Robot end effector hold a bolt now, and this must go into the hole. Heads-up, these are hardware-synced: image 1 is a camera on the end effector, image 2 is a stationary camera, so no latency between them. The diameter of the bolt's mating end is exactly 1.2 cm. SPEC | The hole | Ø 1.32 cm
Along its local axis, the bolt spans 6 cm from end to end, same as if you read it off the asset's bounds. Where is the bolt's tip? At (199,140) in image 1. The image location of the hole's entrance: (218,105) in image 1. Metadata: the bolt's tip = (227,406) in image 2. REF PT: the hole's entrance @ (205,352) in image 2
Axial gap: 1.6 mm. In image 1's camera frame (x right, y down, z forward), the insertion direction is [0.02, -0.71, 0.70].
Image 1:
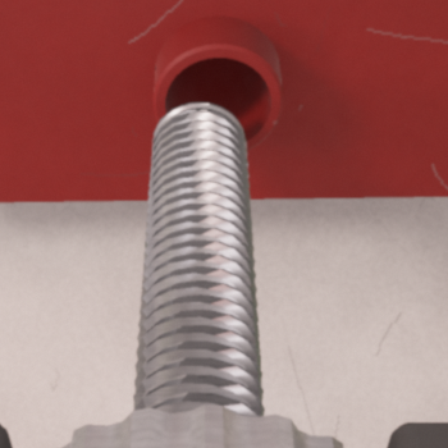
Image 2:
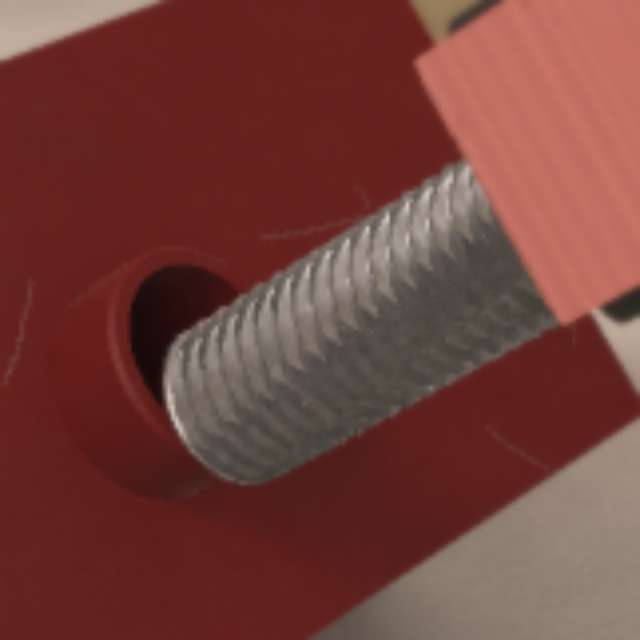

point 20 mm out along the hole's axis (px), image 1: (220,208)
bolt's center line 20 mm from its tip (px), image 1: (198,247)
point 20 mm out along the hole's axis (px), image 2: (393,237)
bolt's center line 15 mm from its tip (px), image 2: (369,323)
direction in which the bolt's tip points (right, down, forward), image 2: [-0.62, 0.44, 0.65]
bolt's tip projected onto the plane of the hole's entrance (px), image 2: (212,415)
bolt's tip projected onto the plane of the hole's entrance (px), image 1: (199,133)
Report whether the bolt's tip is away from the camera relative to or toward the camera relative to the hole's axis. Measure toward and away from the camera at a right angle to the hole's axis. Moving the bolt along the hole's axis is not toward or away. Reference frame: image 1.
away
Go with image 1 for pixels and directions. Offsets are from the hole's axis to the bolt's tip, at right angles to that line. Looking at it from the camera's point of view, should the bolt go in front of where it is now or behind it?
front
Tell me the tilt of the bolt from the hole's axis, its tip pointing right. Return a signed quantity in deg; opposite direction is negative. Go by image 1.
0
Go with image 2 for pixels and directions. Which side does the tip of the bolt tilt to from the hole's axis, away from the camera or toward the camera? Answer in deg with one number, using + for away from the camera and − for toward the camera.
0
